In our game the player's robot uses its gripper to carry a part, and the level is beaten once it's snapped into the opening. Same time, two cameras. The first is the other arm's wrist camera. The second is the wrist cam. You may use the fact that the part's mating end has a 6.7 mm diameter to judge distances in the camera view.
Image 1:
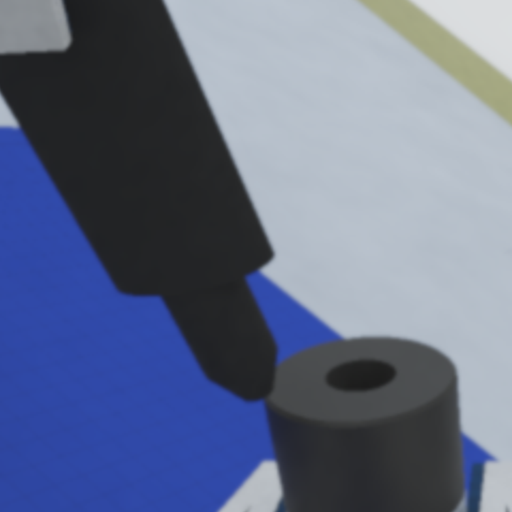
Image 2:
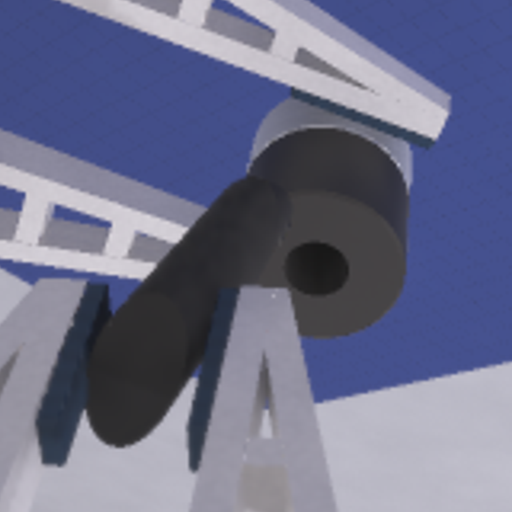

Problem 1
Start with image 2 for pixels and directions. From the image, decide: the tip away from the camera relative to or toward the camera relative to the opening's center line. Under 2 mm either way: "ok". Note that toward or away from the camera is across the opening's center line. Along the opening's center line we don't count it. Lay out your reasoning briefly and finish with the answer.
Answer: Image 2: tip at (269, 199), opening at (316, 269)
Image 1: tip at (257, 391), opening at (360, 375)
Let g be the gap along the axis, d the offset away from image 2's camera, and s the offset to the right in image 2
s ≈ -6.0 mm
In image 2 it looks -6.3 mm out along the axis: 0.57 g + 0.82 d + 0.03 s = -6.3
In image 1 it looks -0.5 mm out along the axis: 0.89 g - 0.02 d + 0.45 s = -0.5
Solving: g = 2.3 mm, d = -9.0 mm
So: toward
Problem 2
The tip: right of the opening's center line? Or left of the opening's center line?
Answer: left
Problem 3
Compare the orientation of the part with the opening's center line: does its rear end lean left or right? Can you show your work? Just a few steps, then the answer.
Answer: Tip at (269, 199)
30 mm back along its center line: (180, 313)
If it were straight, that would be at (229, 387)
The difference has a component of 59.6 px left
At about 12.37 px/mm, that's 59.6 / 12.37 = 4.8 mm
Its rear end leans asin(4.8 / 30) = 9° that way, so its tip points right
So: left
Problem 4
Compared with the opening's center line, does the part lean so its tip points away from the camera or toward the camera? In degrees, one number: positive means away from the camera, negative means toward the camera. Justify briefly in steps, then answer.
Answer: Tip at (269, 199)
30 mm back along its center line: (180, 313)
If it were straight, that would be at (229, 387)
The difference has a component of 57.2 px toward the camera
At about 9.59 px/mm, that's 57.2 / 9.59 = 6.0 mm
Its rear end leans asin(6.0 / 30) = 12° that way, so its tip points away from the camera
So: 12
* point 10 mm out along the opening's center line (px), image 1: (348, 278)
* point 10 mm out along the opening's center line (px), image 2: (308, 325)
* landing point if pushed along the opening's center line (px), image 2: (271, 187)
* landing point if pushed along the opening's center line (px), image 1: (262, 413)
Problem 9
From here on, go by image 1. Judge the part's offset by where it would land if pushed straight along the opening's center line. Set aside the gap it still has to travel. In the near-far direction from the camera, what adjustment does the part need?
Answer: Move it farther from the camera.
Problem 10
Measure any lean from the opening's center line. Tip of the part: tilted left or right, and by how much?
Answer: Right by 12°
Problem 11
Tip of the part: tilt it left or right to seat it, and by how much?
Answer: Left by 12°
